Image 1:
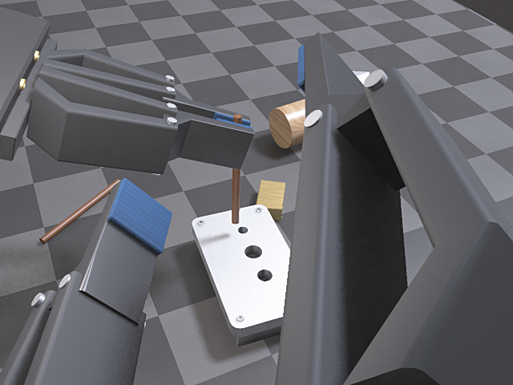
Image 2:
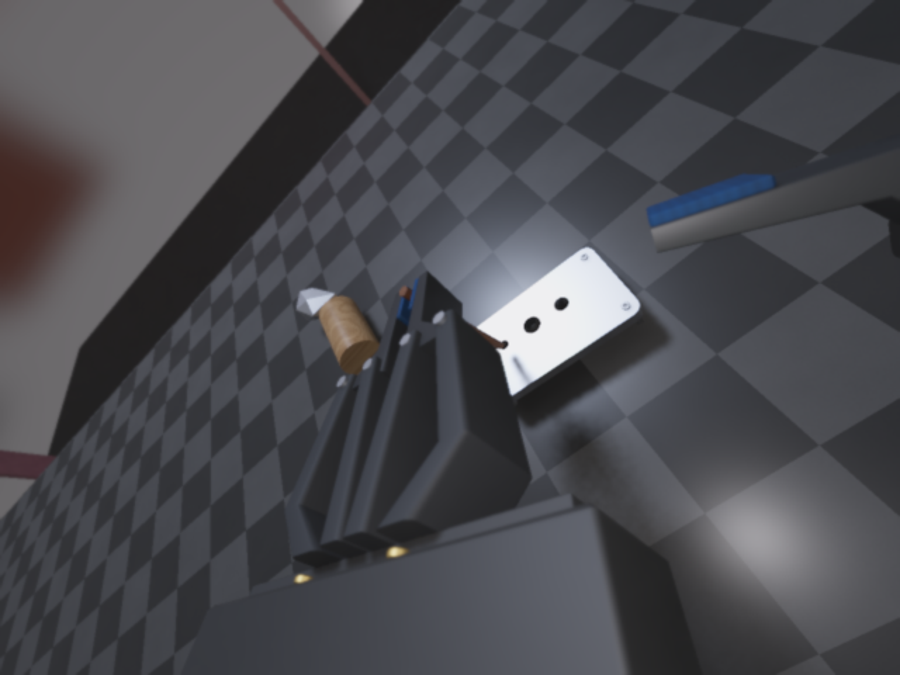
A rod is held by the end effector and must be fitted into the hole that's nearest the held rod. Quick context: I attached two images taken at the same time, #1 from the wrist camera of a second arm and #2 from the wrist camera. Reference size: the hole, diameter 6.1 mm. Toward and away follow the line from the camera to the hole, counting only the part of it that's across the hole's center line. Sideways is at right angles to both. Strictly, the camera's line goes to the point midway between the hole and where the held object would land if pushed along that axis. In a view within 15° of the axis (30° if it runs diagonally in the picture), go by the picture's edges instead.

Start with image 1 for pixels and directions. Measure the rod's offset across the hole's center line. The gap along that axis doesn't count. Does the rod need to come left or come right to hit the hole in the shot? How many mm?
Right, 5 mm
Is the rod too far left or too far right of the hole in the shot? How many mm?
Left, 5 mm
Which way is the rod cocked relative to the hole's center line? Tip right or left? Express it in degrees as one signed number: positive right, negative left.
0.1
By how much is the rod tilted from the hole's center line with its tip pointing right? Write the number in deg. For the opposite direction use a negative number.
0.1
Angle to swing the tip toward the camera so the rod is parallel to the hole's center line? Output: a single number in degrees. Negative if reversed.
-6.5
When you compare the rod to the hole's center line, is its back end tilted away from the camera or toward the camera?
Away
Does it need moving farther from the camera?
Yes.
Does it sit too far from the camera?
No.
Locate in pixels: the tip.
(235, 221)
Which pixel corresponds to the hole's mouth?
(242, 230)
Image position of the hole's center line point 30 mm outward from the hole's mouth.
(244, 192)
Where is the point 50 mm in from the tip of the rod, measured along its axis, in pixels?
(236, 148)
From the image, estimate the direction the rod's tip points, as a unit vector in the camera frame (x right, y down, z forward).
[-0.04, 0.82, 0.57]
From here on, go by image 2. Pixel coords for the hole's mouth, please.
(503, 344)
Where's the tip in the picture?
(500, 345)
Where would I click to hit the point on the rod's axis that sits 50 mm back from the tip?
(435, 309)
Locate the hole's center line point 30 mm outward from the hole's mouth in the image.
(475, 322)
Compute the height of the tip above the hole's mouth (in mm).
9 mm
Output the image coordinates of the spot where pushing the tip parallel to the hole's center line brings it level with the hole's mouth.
(508, 351)
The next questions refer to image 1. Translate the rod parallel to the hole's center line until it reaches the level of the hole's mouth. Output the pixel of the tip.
(235, 232)
